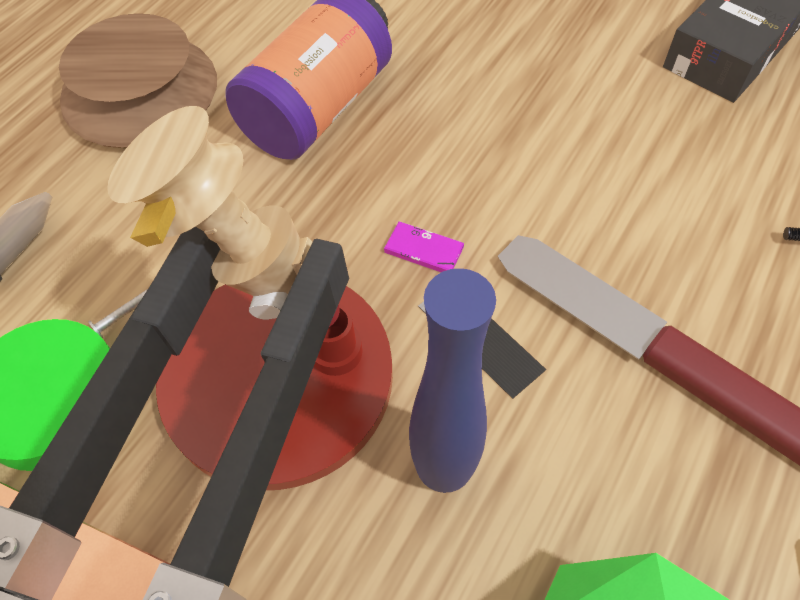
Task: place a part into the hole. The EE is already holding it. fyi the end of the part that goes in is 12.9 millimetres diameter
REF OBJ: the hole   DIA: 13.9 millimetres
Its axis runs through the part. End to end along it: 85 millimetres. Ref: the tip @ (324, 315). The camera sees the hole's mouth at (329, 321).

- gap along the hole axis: 8.9 mm
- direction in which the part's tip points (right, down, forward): [0.47, 0.54, 0.70]
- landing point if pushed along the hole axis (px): (327, 327)
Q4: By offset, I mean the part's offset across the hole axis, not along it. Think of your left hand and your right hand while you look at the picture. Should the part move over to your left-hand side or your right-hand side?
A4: It should move over to the right-hand side.
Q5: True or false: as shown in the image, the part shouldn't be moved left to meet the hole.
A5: True
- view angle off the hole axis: 30°
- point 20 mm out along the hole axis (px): (323, 293)
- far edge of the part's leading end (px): (323, 303)
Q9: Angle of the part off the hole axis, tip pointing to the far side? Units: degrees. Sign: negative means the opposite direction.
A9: -13
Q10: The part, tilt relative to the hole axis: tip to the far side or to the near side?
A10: near side
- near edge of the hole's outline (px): (333, 337)
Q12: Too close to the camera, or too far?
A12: Too close.
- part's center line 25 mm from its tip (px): (284, 276)
